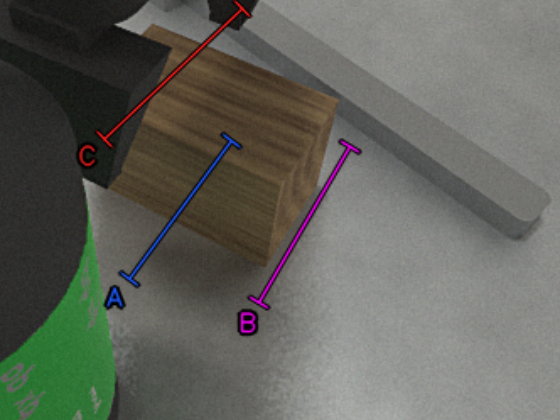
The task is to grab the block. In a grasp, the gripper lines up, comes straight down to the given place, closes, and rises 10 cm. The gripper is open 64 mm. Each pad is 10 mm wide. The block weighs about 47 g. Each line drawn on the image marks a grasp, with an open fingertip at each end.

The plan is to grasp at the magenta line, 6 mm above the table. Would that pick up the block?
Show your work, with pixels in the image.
Open fingertips: (258, 302) and (349, 146)
Way in: clear.
The fingers overlap it by 30 mm from their tips.
Width at the pads: 34 mm
Once gripped, the pads press on it head-on.
Weight: about 47 g
Center of mass: (207, 143), 30 mm horizontally from the middle of where it's gripped
The pads can hold that.
Answer: Yes.
